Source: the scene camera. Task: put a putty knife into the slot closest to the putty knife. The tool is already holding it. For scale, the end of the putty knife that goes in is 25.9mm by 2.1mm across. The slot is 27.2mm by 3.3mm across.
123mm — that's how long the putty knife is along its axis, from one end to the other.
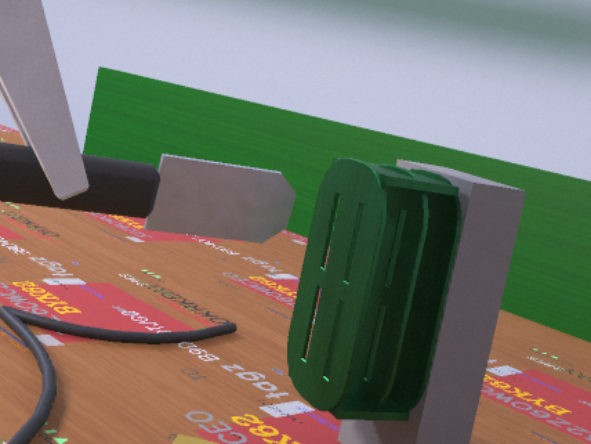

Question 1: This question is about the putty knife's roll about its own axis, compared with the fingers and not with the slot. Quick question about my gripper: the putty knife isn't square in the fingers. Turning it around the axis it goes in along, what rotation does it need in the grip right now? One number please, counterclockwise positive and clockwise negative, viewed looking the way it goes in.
9°

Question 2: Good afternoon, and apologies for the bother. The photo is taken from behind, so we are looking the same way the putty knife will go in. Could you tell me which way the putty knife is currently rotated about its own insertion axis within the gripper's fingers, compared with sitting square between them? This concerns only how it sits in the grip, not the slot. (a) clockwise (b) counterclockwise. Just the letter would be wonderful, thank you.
a

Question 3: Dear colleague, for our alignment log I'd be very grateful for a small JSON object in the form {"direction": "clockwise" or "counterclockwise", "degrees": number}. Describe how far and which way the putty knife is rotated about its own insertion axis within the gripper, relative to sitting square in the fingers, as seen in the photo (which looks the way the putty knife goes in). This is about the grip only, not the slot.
{"direction": "clockwise", "degrees": 9}

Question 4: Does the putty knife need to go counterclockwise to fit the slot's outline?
Yes

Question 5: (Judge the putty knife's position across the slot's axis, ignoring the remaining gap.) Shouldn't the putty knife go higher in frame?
No

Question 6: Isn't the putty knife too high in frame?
Yes
